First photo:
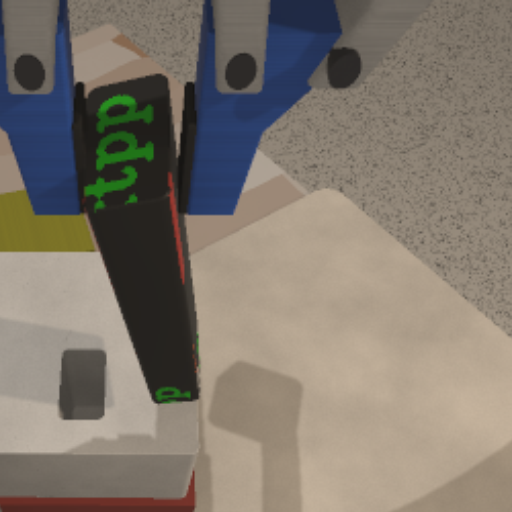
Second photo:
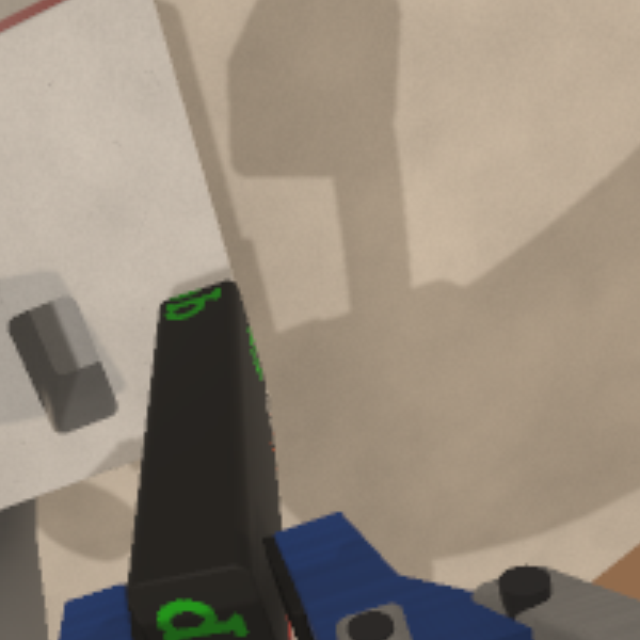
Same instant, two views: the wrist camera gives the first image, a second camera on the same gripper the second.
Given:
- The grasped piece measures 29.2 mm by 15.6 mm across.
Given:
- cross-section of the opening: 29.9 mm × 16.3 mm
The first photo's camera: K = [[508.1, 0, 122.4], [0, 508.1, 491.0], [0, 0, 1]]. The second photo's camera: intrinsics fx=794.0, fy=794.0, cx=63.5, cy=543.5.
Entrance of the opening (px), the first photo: (82, 383)
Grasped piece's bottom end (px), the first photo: (175, 361)
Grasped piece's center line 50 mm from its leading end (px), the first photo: (150, 251)
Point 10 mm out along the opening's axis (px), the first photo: (80, 366)
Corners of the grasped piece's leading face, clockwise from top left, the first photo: (150, 325), (197, 319), (201, 400), (151, 405)
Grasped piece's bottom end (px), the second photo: (216, 355)
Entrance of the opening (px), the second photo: (64, 368)
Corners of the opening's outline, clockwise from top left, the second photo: (3, 320), (73, 291), (121, 412), (56, 437)
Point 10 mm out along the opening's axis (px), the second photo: (64, 384)
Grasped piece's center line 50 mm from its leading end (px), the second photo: (216, 514)
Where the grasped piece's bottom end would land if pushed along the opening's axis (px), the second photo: (203, 328)
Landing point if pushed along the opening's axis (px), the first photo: (170, 391)
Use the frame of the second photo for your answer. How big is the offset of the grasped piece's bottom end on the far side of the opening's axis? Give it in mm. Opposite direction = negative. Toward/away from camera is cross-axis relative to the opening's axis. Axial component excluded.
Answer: -1
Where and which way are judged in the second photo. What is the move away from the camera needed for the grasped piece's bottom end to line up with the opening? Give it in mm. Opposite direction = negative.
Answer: 1
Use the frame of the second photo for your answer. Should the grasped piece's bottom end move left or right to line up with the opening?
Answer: Left
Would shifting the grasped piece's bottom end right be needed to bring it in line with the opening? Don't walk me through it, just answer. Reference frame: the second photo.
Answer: No
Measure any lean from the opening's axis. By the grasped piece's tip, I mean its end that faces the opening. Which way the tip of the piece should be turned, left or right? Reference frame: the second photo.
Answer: It should be turned to the left.
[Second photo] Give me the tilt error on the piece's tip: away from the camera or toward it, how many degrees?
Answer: Toward the camera, 8°
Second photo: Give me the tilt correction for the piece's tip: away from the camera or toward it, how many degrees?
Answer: Away from the camera, 8°
